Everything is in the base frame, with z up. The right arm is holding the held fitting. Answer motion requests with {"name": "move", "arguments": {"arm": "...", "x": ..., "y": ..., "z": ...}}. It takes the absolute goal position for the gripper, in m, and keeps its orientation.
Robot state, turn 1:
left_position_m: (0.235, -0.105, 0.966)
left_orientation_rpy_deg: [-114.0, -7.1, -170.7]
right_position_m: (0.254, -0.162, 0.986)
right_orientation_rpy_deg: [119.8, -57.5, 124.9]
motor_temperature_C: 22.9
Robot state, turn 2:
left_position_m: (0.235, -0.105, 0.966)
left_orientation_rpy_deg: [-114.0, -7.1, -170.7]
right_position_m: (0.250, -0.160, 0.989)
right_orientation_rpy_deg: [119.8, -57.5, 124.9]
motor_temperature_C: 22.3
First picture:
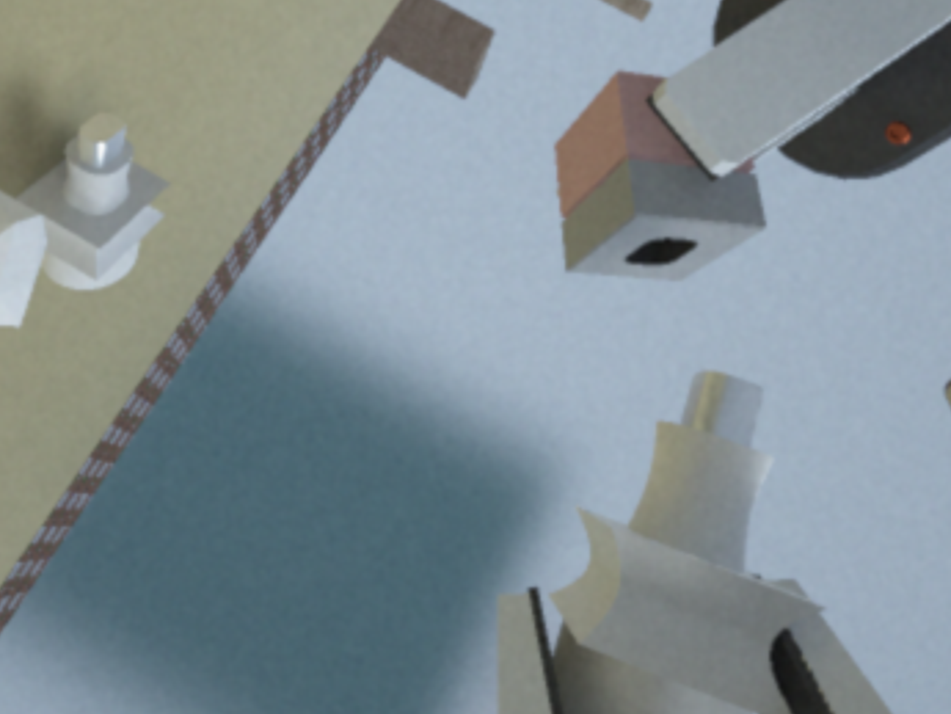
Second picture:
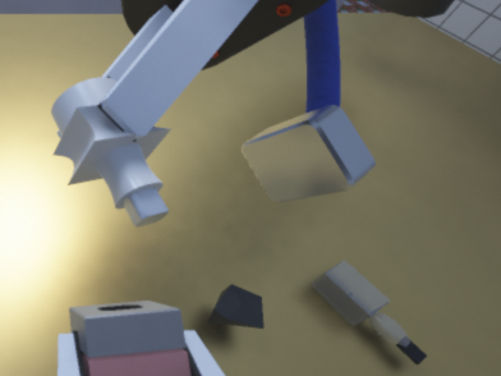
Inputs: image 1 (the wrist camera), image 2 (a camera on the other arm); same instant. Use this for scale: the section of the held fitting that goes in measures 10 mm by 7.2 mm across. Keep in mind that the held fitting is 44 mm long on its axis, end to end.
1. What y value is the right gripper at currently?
-0.160
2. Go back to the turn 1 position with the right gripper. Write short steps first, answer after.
Now at (0.250, -0.160, 0.989)
Move by (0.004, -0.002, -0.003)
x: 0.250 + 0.004 = 0.254
y: -0.160 - 0.002 = -0.162
z: 0.989 - 0.003 = 0.986
=> {"name": "move", "arguments": {"arm": "right", "x": 0.254, "y": -0.162, "z": 0.986}}
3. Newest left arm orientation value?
[-114.0, -7.1, -170.7]
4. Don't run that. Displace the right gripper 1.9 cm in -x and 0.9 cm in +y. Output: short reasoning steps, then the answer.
Now at (0.250, -0.160, 0.989)
Move by (-0.019, 0.009, 0.000)
x: 0.250 - 0.019 = 0.231
y: -0.160 + 0.009 = -0.151
z: 0.989 + 0.000 = 0.989
=> {"name": "move", "arguments": {"arm": "right", "x": 0.231, "y": -0.151, "z": 0.989}}
